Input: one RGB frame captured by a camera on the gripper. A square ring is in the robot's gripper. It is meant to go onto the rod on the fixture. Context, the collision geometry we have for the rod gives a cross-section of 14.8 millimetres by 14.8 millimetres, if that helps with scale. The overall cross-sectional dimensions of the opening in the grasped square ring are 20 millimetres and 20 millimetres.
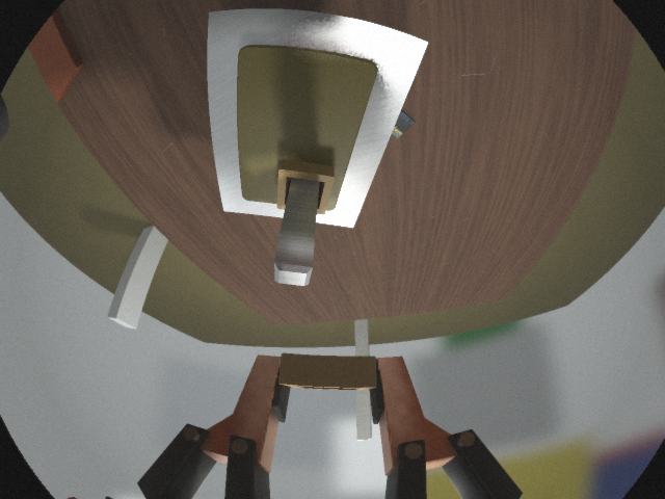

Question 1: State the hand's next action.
Turn the square ring 12° clockwise, as seen from its back end. Move the square ring 15.8 mm to the left. Then slide it straight on.
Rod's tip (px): [292, 278]
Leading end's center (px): [329, 362]
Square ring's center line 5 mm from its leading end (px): [329, 375]
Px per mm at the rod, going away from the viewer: 1.2
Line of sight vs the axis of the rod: 62°
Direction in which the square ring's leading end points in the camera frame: [0.02, -0.82, 0.57]
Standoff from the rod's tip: 32.5 mm
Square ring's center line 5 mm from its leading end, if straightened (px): [329, 376]
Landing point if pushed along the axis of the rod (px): [330, 280]
